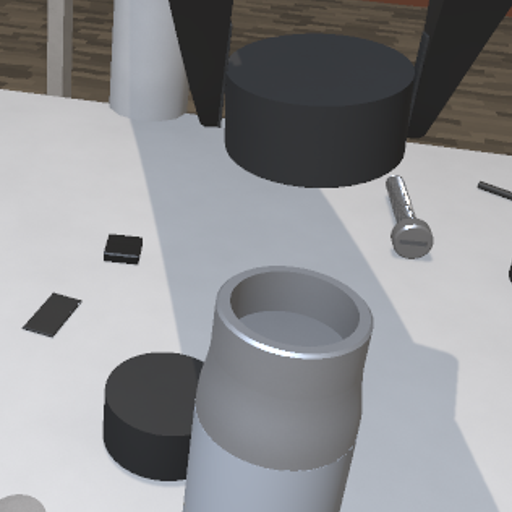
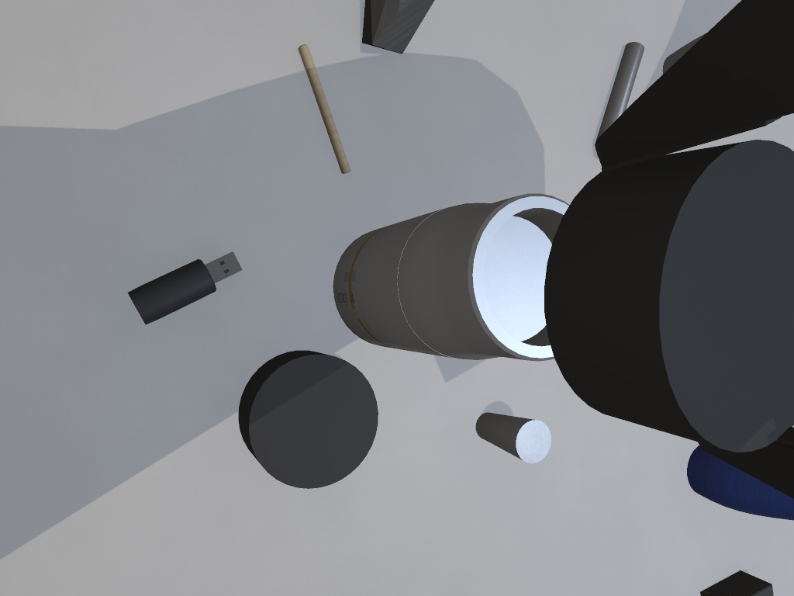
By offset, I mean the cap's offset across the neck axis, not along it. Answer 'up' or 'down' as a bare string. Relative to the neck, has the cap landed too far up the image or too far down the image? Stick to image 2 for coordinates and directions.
down
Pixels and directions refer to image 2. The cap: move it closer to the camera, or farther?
Farther
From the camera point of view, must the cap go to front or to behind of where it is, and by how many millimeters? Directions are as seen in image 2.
To behind, 13.3 mm
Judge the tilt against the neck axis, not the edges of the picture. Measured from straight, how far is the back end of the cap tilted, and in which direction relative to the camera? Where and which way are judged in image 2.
5°, away from the camera
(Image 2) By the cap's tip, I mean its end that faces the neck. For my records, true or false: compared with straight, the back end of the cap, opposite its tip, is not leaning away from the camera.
False
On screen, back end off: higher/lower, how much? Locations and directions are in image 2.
Lower, 4°
